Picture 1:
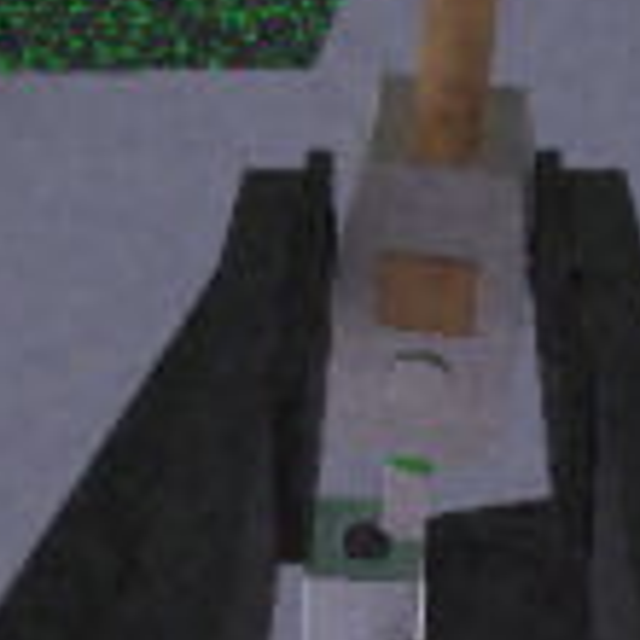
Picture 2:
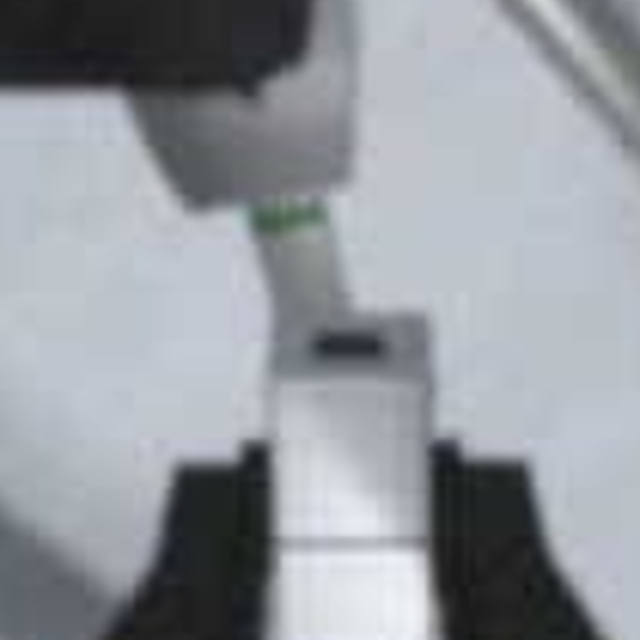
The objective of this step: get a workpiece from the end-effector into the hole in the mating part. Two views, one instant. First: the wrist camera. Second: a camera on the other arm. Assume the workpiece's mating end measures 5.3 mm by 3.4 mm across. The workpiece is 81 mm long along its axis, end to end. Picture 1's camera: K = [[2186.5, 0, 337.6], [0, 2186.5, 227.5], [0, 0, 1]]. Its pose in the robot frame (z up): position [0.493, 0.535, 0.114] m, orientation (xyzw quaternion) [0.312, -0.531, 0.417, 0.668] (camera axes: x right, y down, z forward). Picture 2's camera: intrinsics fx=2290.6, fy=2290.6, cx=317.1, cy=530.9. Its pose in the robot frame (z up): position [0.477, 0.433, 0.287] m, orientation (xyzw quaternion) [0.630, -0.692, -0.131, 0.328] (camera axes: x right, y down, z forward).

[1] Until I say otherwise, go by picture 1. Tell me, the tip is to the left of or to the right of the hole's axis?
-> right
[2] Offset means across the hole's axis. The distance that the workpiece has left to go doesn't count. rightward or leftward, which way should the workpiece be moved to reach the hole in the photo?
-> leftward
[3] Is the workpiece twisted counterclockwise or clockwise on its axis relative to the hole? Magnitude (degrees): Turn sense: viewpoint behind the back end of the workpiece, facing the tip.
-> clockwise, 3°
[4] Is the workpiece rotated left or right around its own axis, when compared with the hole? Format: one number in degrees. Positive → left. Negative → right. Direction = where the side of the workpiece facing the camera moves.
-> 3
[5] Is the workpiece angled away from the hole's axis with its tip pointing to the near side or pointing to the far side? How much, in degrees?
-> far side, 12°
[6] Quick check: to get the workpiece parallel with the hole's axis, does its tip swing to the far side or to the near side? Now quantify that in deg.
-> near side, 12°
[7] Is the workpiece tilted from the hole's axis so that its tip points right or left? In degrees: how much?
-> left, 3°
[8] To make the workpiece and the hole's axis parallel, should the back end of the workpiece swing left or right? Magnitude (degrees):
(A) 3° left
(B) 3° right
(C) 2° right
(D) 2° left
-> A
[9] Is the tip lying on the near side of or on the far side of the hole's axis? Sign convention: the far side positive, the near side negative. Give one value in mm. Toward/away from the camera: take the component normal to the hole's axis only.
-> -2.3
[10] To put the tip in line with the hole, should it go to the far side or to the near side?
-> far side
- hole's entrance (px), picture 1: (366, 538)
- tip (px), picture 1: (404, 517)
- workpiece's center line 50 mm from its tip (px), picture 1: (461, 6)
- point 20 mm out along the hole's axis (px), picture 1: (368, 330)
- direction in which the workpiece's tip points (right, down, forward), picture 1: [-0.06, 0.76, 0.64]
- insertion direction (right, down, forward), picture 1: [0.00, 0.88, 0.47]
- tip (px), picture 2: (318, 318)
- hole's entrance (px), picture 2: (349, 344)
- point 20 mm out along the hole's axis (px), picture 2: (346, 74)
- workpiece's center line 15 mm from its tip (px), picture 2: (265, 123)
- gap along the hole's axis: 3.8 mm
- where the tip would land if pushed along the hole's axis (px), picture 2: (319, 367)
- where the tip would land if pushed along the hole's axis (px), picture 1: (403, 555)
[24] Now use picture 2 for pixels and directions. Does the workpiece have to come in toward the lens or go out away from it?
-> out
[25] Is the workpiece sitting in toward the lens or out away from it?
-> in
